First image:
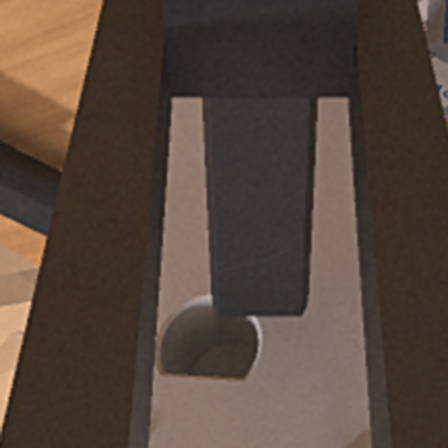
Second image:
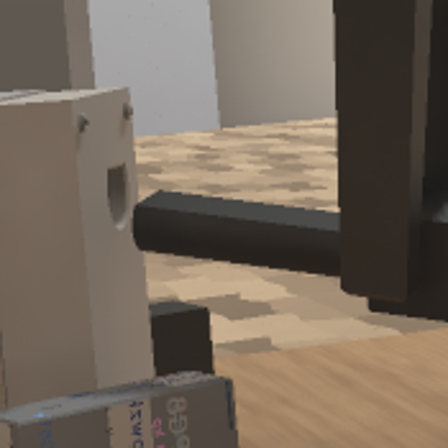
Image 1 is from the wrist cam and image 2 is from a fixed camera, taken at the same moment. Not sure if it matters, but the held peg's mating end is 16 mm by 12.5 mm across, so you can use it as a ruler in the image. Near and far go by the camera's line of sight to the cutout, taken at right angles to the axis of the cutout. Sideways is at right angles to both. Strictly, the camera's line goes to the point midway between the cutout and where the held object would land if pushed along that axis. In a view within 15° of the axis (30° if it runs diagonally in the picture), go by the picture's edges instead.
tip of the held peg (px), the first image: (260, 292)
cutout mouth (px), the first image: (208, 345)
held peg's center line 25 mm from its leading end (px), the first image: (260, 195)
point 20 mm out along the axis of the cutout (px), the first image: (177, 291)
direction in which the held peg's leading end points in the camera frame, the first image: [0.00, 0.74, 0.67]
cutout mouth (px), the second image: (118, 190)
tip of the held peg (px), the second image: (147, 216)
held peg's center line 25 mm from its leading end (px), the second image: (248, 229)
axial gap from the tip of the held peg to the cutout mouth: 9.1 mm
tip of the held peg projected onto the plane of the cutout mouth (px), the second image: (108, 218)
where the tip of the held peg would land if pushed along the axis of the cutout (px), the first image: (271, 317)
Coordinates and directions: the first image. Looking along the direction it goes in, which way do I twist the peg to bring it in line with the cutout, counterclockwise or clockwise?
Twist it 9.4° clockwise.
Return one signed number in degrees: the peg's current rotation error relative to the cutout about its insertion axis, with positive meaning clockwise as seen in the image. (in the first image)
-9.4
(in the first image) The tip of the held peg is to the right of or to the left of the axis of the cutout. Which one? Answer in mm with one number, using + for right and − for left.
11.4
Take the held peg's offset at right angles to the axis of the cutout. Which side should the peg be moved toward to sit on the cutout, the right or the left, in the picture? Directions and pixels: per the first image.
left
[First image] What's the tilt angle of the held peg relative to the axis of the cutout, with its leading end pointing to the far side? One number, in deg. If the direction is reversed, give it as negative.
-1.8
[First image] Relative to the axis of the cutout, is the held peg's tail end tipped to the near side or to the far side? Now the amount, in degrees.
1.8° to the far side
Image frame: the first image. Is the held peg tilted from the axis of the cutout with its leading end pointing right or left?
left
